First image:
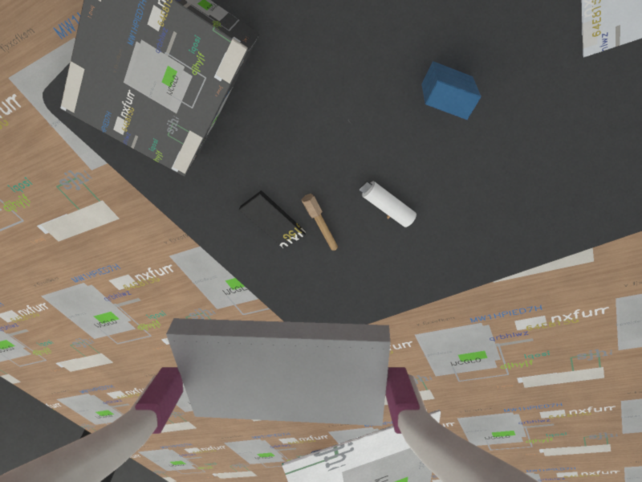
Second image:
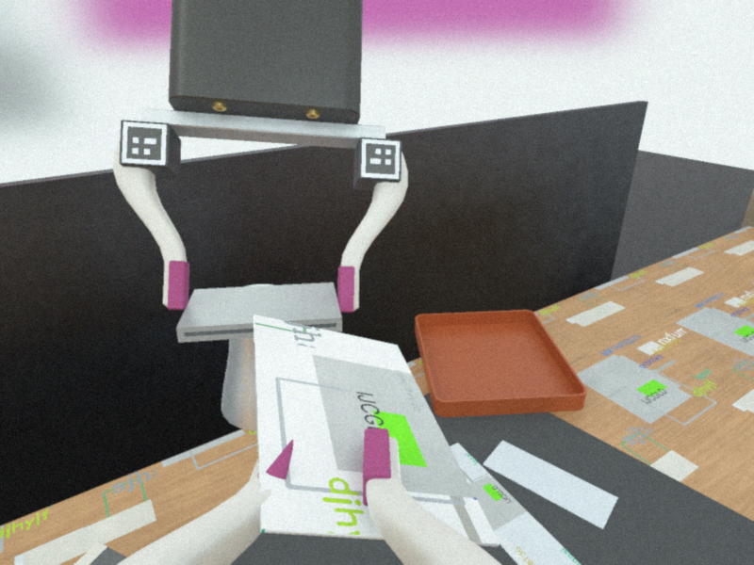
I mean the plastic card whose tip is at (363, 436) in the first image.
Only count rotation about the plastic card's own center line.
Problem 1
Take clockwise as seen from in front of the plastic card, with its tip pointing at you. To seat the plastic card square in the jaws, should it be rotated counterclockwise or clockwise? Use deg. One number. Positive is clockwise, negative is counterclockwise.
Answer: +21

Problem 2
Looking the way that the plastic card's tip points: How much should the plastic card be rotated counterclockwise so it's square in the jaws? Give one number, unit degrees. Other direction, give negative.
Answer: +21

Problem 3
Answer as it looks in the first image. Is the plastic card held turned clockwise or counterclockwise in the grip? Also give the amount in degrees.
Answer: Counterclockwise, 21°
